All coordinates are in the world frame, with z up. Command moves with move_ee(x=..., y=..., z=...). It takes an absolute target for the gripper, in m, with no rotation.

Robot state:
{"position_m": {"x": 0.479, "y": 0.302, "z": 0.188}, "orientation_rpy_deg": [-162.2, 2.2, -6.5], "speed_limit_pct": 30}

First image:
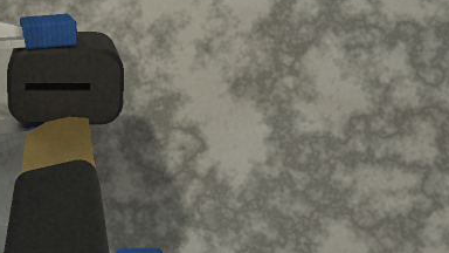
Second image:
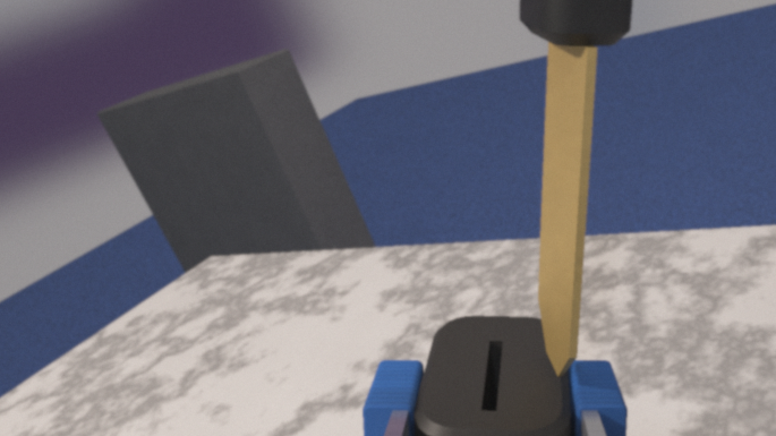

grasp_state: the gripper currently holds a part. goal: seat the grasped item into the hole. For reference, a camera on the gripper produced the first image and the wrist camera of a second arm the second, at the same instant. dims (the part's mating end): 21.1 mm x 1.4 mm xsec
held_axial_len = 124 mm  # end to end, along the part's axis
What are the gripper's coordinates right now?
{"x": 0.479, "y": 0.302, "z": 0.188}
